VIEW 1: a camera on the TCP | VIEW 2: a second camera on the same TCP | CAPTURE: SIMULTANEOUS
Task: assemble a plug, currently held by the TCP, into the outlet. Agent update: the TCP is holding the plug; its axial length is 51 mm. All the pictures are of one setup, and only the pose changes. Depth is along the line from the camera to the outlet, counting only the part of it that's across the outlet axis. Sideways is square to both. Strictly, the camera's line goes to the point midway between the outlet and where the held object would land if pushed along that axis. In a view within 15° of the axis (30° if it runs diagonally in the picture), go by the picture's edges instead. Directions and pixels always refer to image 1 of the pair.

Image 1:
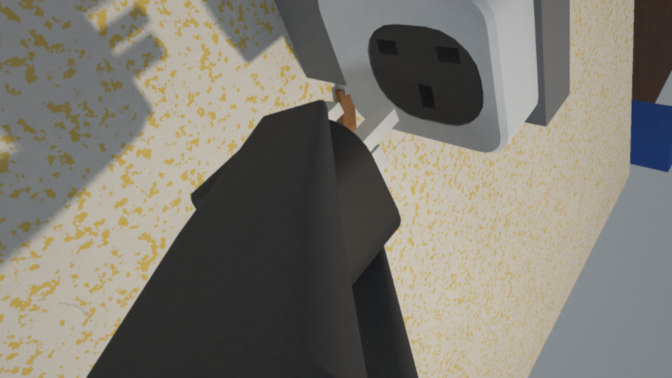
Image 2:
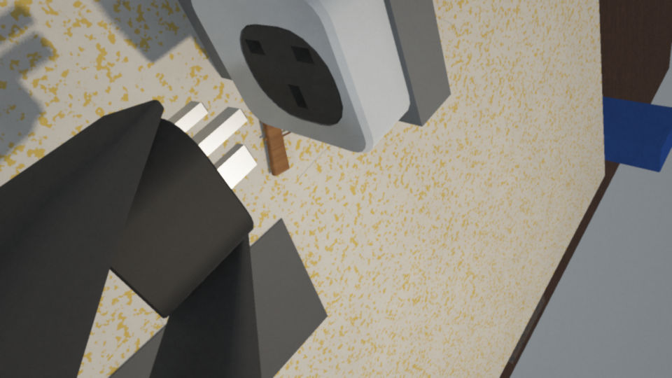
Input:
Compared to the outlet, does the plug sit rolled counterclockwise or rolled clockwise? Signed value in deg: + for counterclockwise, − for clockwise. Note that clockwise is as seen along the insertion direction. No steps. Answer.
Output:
7
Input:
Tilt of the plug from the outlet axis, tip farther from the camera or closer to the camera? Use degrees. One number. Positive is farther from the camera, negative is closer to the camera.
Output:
0
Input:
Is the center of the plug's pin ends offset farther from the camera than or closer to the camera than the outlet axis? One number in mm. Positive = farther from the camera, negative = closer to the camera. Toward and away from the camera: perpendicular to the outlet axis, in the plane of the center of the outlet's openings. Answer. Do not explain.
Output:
5.5
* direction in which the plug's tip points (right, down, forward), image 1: [0.62, -0.67, 0.40]
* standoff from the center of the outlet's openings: 23.9 mm

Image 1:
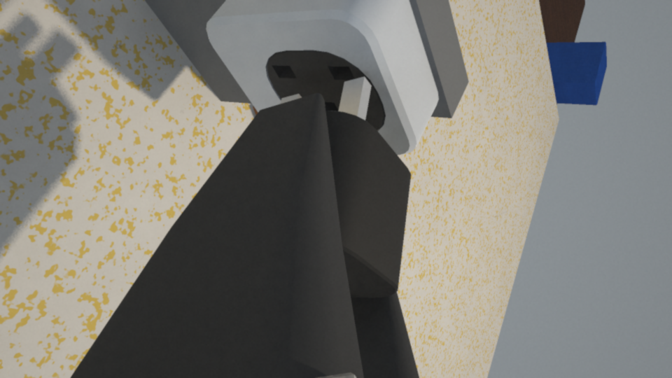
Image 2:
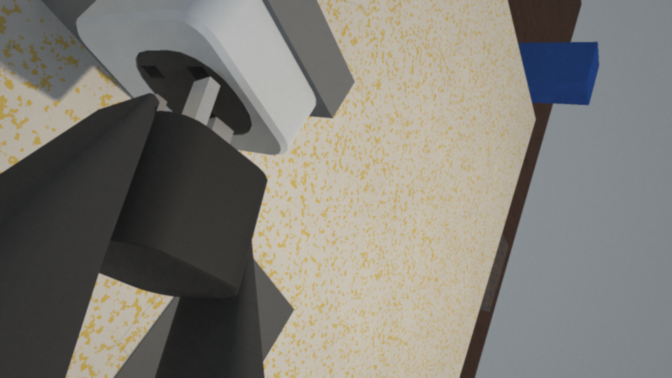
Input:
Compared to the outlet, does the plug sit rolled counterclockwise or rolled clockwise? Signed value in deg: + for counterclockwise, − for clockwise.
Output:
6
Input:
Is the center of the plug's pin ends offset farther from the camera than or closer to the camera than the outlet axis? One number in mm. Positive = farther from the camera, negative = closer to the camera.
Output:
-6.9
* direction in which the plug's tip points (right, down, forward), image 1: [0.17, -0.88, 0.45]
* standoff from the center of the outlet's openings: 5.7 mm

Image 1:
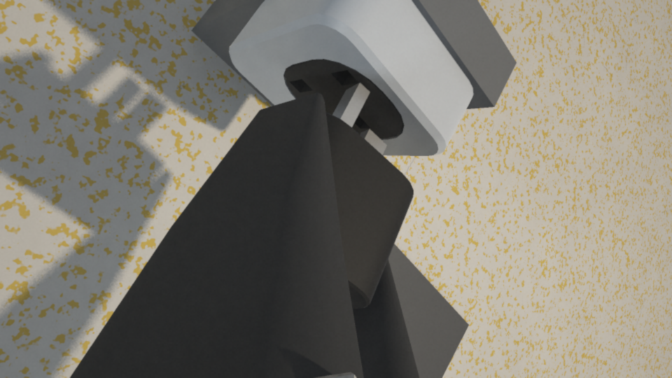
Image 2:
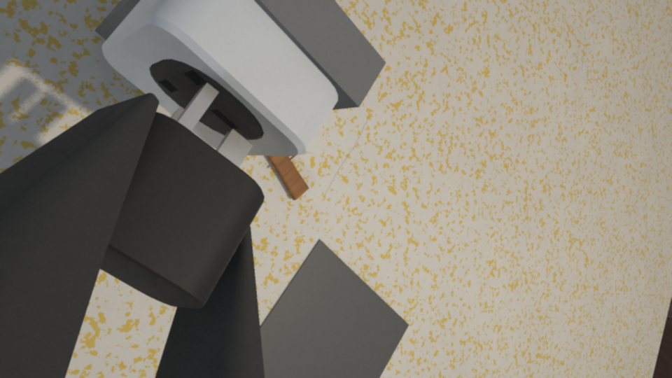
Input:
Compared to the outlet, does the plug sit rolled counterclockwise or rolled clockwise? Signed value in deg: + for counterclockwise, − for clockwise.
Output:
9
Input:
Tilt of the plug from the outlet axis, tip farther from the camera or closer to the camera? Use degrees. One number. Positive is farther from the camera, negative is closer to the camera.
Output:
10
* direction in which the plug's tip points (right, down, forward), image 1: [0.40, -0.80, 0.46]
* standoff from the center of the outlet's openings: 2.7 mm
